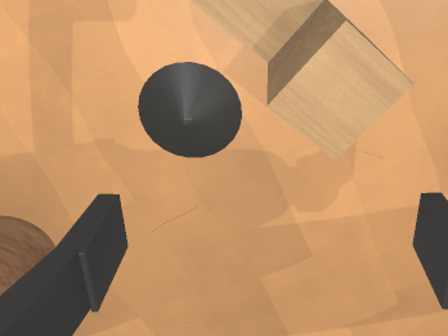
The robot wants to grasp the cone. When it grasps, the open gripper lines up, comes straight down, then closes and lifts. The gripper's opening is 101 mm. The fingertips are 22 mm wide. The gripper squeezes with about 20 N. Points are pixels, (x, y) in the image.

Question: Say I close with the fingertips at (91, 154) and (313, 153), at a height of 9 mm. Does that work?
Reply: No
